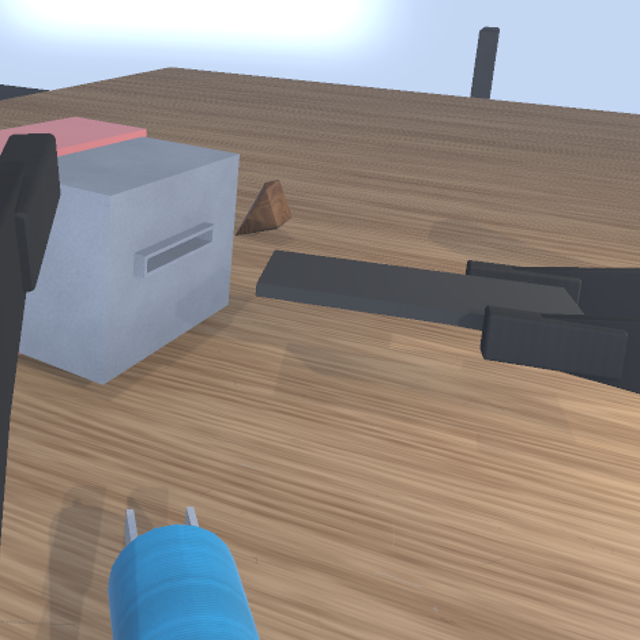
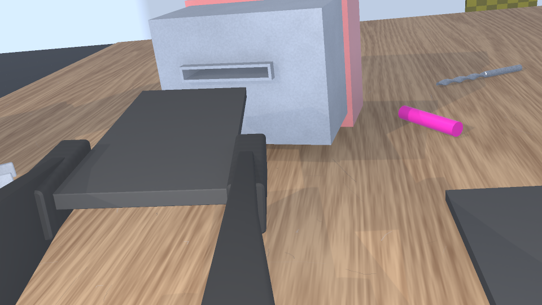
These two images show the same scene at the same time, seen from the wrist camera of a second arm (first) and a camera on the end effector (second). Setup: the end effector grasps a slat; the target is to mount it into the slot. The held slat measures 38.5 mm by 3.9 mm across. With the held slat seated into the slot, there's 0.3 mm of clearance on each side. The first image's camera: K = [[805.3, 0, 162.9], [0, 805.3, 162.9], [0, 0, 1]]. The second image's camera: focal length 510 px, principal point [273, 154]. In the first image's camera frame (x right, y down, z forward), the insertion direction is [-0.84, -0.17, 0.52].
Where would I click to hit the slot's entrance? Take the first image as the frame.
[181, 249]
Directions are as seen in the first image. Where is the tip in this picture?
[265, 271]
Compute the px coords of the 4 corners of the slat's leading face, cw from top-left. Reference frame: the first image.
[274, 249], [273, 261], [255, 296], [256, 282]
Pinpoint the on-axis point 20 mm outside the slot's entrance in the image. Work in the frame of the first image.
[238, 264]
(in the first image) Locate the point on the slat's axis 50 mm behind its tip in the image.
[443, 295]
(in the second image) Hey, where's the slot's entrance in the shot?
[224, 73]
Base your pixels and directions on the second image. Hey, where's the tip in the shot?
[194, 93]
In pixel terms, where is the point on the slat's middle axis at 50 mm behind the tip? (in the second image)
[170, 142]
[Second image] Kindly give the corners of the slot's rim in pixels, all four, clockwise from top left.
[182, 69], [267, 66], [268, 77], [183, 79]
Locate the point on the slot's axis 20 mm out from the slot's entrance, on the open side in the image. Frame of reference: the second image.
[204, 87]
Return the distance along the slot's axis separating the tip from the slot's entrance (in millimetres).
29 mm
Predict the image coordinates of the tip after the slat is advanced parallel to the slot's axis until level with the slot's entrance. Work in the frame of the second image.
[224, 73]
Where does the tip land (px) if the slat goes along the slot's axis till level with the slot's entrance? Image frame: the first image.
[182, 249]
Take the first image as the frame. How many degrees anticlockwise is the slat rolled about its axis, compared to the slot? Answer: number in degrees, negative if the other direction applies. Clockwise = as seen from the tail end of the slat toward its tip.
-4
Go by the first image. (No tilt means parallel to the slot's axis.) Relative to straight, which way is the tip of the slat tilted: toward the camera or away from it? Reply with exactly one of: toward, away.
toward
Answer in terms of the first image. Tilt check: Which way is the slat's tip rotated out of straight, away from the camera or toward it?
The tip is rotated 16° toward the camera.
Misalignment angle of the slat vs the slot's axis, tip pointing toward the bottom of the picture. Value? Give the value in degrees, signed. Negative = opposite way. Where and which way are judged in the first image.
7
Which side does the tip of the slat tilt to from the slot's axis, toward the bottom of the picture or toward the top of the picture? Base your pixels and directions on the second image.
Down
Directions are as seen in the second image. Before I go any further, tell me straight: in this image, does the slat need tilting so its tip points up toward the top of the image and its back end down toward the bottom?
Yes
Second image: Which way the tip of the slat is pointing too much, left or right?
It points too much to the left.
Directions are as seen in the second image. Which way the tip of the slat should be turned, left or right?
It should be turned to the right.
